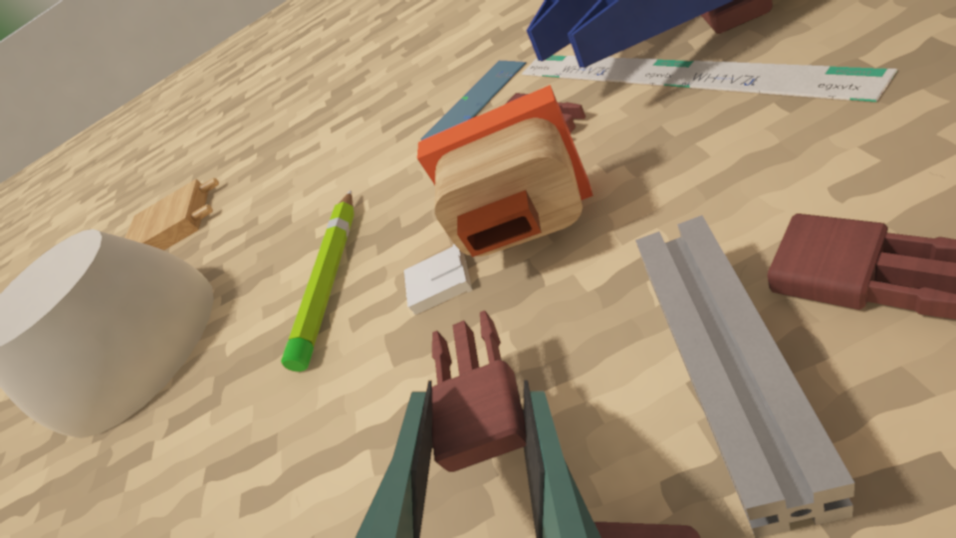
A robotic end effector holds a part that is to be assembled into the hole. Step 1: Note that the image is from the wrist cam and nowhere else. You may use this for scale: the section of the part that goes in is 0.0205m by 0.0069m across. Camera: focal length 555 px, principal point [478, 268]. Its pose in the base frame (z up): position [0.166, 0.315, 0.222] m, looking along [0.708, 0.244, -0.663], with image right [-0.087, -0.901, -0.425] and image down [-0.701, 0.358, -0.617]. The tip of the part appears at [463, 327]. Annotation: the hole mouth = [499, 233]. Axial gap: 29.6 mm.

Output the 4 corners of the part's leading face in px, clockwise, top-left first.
[431, 332], [485, 309], [494, 322], [442, 344]

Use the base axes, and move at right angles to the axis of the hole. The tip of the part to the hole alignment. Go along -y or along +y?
-y

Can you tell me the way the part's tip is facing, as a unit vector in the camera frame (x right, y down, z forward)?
[-0.13, -0.68, 0.72]

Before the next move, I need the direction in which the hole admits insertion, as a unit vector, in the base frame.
[1.00, -0.06, 0.00]

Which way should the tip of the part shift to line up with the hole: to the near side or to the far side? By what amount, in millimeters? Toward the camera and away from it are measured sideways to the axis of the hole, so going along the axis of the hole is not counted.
11.2 mm to the near side

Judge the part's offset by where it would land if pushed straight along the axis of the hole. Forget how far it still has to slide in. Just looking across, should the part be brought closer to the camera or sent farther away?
closer

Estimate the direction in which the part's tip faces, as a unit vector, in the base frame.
[1.00, 0.05, 0.00]

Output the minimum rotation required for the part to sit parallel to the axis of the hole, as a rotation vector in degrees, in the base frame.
[0, 0, -6]

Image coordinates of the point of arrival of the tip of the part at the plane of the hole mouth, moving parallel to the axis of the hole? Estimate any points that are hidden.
[461, 259]

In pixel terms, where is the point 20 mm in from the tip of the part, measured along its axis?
[471, 380]

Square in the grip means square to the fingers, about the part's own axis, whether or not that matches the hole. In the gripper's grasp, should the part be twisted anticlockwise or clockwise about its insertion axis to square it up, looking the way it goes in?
Clockwise

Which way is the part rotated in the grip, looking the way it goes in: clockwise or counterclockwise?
counterclockwise

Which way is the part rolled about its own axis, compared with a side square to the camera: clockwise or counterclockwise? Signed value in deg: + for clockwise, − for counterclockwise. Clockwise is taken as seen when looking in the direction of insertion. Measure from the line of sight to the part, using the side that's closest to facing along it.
-21.1

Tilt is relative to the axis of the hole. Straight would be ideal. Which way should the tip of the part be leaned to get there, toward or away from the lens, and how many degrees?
Toward the lens, 2.4°

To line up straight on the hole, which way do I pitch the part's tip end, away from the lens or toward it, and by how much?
Toward the lens, 2.4°

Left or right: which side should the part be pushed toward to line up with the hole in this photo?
right

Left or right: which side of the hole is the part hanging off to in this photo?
left
